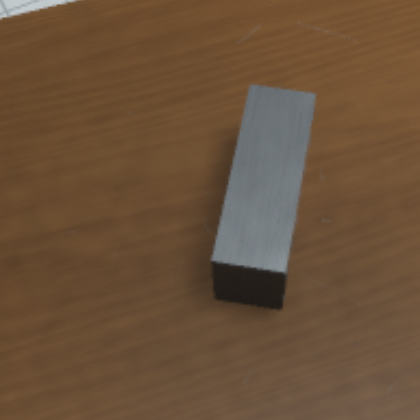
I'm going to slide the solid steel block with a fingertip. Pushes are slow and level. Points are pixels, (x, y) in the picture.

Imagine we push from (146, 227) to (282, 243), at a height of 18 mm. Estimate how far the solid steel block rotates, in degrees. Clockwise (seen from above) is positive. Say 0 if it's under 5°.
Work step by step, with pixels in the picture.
In the picture, it goes mostly right.
The center of mass is at (265, 195).
The push's line passes below the center of mass.
Pushing right, below the center of mass, turns it counterclockwise.
Answer: -33
